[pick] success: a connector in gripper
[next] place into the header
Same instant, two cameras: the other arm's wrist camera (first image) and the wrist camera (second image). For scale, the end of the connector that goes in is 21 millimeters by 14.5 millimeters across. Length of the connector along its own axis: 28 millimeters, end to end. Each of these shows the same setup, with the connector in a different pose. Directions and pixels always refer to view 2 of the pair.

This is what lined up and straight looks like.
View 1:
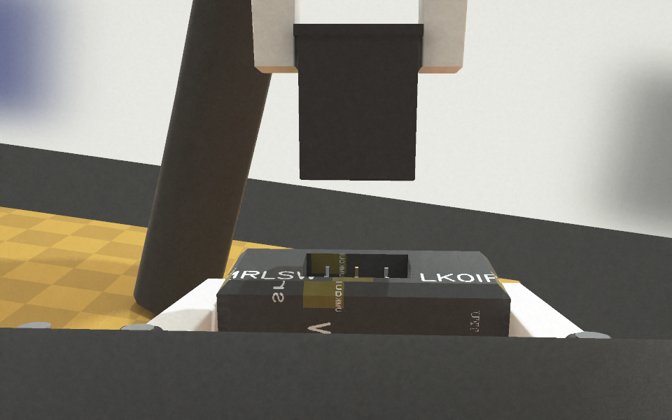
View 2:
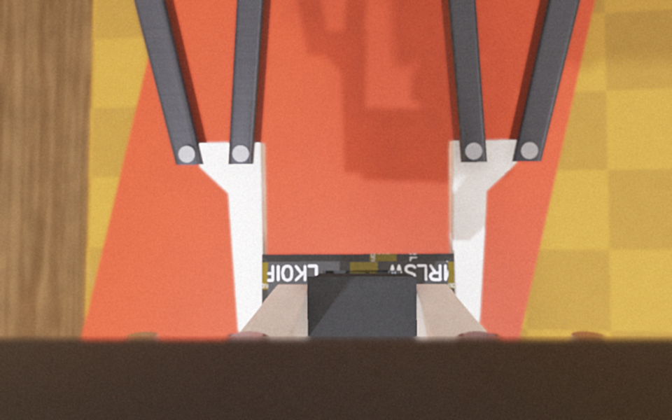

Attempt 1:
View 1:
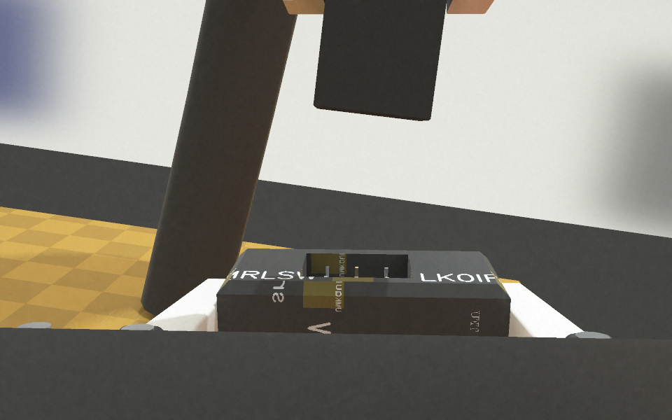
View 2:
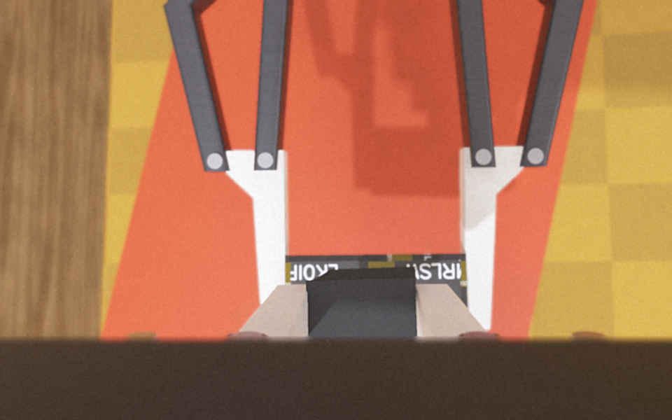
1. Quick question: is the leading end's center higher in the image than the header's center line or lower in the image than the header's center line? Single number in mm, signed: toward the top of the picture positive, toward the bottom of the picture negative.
0
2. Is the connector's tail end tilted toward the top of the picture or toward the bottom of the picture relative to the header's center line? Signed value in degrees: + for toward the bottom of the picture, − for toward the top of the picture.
7
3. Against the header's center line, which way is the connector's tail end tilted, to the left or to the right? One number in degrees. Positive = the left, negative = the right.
6
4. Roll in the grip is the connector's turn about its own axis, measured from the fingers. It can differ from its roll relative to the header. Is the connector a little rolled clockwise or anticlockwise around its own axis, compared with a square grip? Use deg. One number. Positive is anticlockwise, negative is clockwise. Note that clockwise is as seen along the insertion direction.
2
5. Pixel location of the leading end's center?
(373,297)
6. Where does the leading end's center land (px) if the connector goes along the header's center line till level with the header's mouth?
(371,294)

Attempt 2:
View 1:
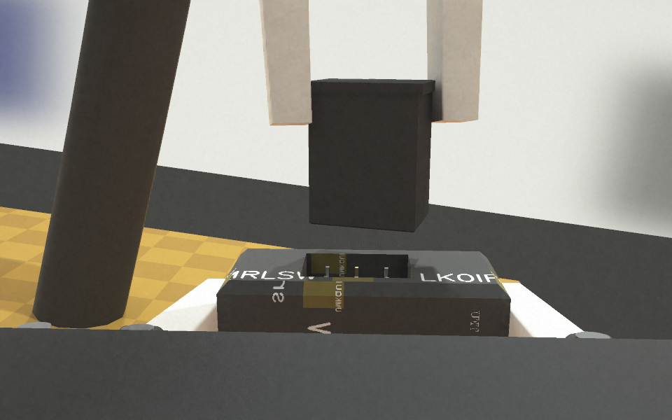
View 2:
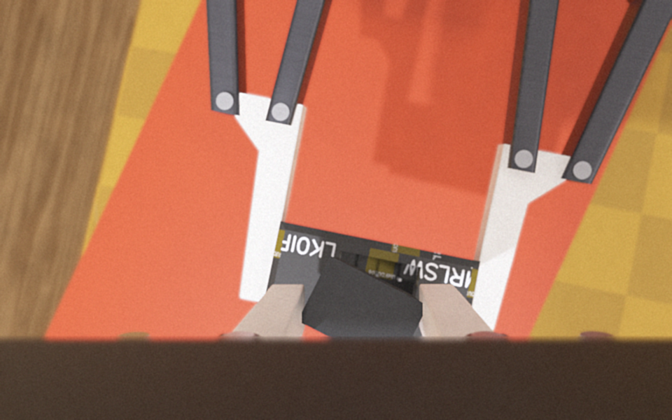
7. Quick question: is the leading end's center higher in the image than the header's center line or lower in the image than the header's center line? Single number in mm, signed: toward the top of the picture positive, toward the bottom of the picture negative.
-3
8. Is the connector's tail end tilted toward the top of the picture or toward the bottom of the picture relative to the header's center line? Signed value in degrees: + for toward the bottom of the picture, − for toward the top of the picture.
0
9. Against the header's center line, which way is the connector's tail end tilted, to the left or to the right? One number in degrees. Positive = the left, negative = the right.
0
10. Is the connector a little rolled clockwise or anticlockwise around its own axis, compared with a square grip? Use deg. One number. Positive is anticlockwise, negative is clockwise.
-27
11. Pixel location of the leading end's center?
(362,302)
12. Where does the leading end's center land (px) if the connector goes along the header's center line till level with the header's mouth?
(362,300)
